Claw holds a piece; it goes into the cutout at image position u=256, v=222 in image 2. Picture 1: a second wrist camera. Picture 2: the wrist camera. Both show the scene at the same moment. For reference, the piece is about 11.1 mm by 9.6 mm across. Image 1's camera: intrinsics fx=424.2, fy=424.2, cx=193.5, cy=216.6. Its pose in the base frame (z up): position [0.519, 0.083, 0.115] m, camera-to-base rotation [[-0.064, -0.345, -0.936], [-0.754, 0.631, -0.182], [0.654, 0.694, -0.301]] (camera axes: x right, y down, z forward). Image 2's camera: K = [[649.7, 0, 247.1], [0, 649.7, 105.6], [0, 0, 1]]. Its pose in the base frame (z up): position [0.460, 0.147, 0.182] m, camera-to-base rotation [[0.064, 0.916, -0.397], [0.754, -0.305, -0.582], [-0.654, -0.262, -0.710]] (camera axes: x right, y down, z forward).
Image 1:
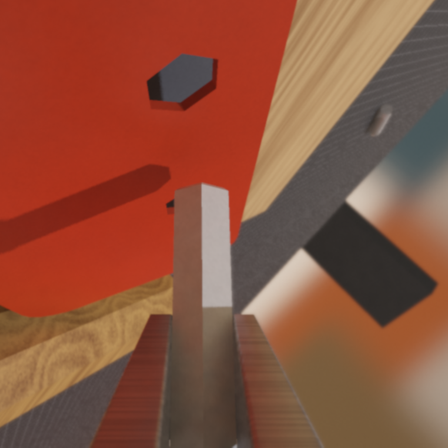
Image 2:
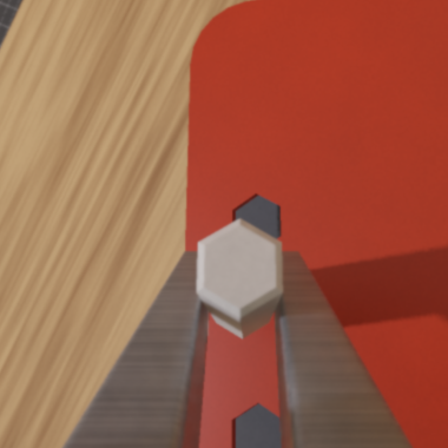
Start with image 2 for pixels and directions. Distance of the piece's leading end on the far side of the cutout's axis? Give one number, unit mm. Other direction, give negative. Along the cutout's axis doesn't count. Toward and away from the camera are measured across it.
-5.1

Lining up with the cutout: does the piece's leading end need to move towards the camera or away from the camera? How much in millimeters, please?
away, 5.1 mm

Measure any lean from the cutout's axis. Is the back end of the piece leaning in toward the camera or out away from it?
toward

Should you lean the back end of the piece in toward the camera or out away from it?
away

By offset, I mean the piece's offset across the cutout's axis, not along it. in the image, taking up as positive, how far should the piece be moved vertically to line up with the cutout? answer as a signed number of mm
+15.8 mm

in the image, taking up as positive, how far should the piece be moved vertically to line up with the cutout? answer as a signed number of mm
+15.8 mm

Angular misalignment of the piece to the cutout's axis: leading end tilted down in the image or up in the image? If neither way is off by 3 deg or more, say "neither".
down

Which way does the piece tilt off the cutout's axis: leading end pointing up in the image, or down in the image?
down

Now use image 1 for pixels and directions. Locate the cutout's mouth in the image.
[188, 201]

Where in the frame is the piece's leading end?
[201, 193]

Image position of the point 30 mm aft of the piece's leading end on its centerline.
[202, 364]

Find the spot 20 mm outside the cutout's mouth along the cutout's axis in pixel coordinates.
[222, 282]

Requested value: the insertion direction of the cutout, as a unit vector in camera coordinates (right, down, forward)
[-0.36, -0.86, 0.37]

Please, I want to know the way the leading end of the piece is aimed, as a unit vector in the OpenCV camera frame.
[0.00, -0.93, 0.37]

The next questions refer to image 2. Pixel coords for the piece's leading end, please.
[242, 307]

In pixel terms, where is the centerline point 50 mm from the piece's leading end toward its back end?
[239, 266]

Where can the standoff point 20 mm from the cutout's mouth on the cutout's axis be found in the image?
[216, 203]

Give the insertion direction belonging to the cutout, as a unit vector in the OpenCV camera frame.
[0.36, 0.33, 0.87]

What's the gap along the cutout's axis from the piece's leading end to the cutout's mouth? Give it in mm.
6.6 mm

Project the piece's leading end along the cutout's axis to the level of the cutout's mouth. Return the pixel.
[255, 309]

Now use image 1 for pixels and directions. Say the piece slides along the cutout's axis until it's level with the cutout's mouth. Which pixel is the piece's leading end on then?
[188, 164]

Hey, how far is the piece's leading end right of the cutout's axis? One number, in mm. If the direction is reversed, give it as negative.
3.1

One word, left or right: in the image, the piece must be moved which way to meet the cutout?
left
